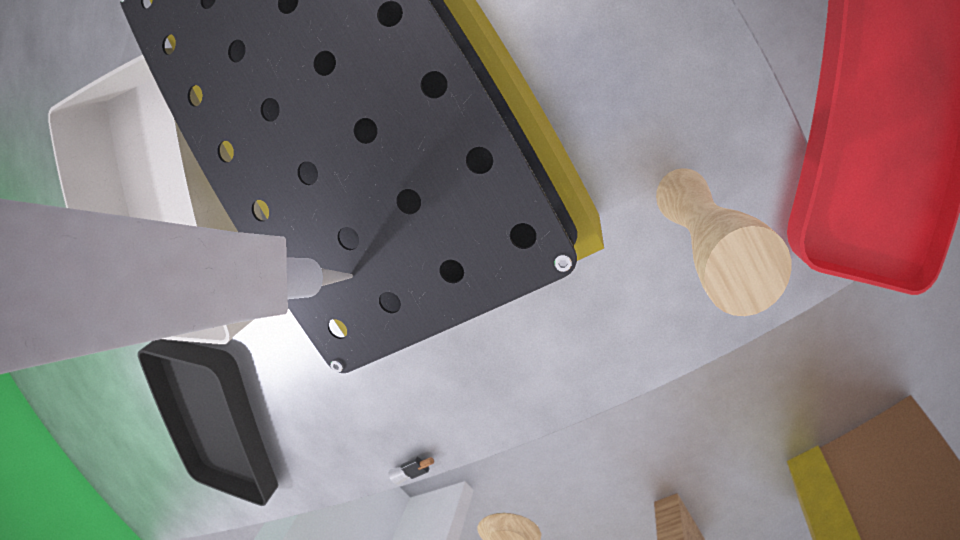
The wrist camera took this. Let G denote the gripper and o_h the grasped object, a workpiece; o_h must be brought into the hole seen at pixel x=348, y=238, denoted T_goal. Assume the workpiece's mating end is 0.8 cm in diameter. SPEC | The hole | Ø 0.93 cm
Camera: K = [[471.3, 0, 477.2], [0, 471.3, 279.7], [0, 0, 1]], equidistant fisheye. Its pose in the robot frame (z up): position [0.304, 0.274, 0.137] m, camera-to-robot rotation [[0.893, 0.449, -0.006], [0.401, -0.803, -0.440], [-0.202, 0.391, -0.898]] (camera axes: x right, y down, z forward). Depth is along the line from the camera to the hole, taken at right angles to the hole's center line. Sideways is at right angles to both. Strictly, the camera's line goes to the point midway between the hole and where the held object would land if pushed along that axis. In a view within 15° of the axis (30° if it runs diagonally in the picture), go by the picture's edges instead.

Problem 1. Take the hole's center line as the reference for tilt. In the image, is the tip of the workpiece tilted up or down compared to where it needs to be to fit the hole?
down

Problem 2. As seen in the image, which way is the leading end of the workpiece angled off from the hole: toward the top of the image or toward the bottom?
bottom

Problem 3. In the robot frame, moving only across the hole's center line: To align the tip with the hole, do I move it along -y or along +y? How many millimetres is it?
+y, 14.0 mm

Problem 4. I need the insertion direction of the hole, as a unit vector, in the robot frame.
[0.00, 0.00, -1.00]

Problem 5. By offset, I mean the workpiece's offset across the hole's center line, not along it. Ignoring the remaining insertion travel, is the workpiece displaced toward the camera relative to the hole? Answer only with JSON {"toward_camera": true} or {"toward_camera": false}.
{"toward_camera": false}
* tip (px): (351, 276)
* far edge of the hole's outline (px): (340, 245)
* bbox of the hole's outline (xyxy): [337, 227, 359, 250]
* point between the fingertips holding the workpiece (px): (249, 276)
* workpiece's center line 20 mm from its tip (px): (321, 277)
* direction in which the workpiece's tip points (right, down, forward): [0.28, -0.03, 0.96]
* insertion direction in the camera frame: [0.20, -0.39, 0.90]

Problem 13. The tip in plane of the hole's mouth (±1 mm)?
yes
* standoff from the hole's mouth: 0.4 mm
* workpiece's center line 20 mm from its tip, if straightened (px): (327, 297)
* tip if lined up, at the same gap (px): (347, 239)
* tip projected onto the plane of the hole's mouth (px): (351, 275)
